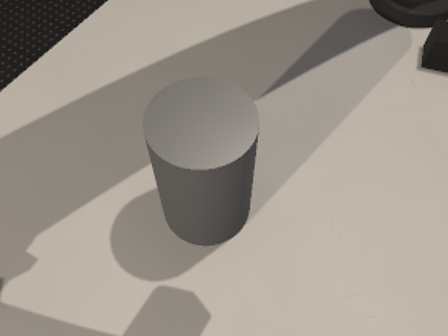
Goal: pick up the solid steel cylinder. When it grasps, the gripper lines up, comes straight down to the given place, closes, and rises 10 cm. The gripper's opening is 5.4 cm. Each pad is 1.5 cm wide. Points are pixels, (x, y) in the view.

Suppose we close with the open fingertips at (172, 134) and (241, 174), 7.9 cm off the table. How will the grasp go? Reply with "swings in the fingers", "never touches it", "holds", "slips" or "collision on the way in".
collision on the way in
